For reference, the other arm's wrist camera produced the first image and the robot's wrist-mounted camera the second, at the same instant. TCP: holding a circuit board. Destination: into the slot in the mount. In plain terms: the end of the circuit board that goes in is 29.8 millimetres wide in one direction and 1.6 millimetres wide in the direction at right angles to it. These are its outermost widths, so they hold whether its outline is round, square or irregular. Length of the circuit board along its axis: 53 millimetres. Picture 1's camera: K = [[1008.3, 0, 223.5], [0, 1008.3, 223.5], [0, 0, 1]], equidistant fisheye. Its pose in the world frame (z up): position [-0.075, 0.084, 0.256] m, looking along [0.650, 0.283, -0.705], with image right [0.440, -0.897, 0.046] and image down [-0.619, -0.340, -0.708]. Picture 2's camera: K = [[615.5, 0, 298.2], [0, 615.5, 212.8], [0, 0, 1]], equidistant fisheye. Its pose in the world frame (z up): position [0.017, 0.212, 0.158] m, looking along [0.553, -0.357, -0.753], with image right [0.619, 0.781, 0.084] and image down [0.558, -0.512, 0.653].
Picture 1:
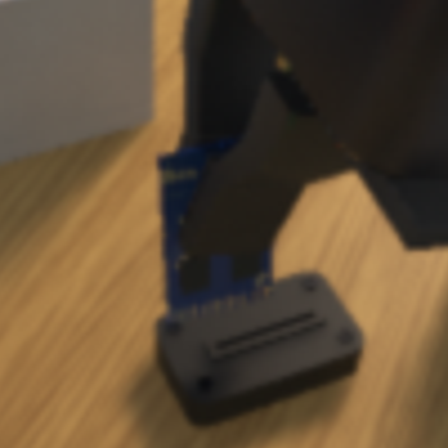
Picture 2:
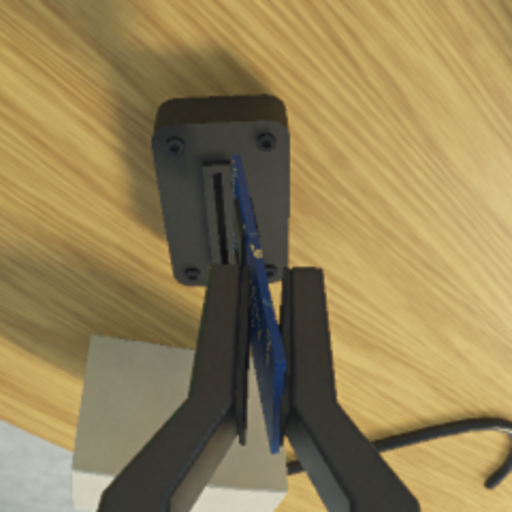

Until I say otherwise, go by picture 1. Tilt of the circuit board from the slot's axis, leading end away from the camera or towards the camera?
Towards
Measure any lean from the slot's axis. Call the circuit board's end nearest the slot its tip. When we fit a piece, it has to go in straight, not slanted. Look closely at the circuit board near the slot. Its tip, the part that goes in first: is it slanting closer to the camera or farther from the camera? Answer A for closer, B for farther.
A
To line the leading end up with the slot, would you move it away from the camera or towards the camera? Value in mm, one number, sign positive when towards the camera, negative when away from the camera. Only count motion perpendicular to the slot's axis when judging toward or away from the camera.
-2.2
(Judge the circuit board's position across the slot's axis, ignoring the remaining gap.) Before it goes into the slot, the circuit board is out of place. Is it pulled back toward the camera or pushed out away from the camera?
Pulled back
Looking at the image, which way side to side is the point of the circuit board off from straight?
Right
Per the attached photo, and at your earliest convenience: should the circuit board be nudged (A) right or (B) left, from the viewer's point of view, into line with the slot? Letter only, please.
A
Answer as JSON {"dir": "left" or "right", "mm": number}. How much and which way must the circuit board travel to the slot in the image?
{"dir": "right", "mm": 13.0}
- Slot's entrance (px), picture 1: [266, 330]
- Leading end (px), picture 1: [219, 308]
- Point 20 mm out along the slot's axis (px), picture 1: [272, 281]
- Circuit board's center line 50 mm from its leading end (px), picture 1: [219, 153]
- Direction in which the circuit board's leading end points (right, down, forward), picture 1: [0.00, 0.78, 0.63]
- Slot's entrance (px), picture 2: [221, 221]
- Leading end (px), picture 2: [236, 208]
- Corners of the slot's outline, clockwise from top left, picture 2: [212, 173], [221, 173], [228, 264], [221, 264]
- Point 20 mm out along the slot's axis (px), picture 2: [220, 280]
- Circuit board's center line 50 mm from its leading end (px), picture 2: [274, 398]
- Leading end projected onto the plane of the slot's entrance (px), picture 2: [236, 181]
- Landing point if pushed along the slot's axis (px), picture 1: [218, 332]
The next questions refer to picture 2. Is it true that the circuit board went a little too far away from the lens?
No
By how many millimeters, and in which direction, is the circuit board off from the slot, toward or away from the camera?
12.7 mm toward the camera
